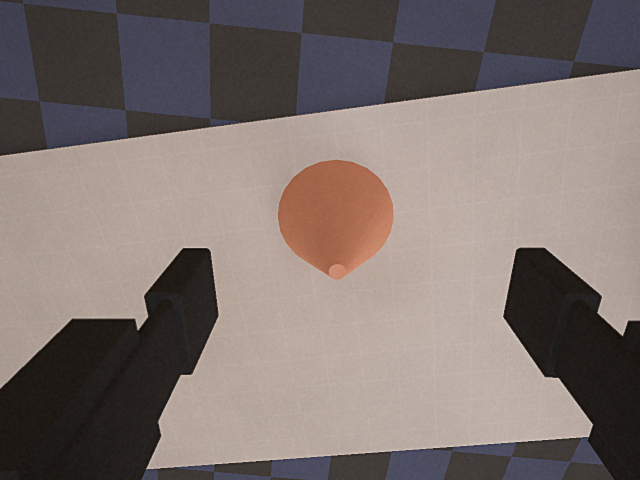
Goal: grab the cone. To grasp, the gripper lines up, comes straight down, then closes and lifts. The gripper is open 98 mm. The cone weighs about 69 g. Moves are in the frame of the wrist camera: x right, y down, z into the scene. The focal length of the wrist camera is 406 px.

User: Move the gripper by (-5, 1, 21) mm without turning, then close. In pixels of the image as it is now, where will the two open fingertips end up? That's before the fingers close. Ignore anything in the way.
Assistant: (215, 281) and (469, 281)

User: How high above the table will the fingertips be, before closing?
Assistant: 72 mm

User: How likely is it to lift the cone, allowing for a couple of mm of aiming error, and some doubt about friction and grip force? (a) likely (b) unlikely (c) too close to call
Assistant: b

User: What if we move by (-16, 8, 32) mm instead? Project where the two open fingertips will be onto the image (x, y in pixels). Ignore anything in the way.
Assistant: (197, 295) and (433, 296)

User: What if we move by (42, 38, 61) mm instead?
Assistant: (334, 348) and (537, 350)
